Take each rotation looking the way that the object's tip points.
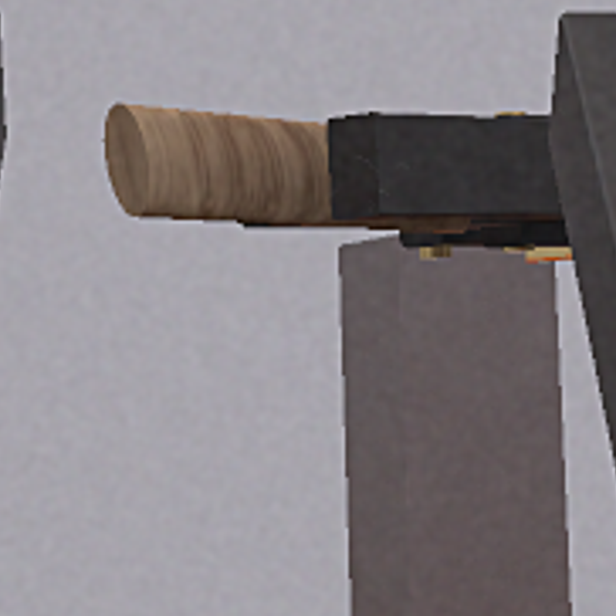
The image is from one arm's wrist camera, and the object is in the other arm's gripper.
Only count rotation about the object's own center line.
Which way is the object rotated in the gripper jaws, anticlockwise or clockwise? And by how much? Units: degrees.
clockwise, 17 degrees
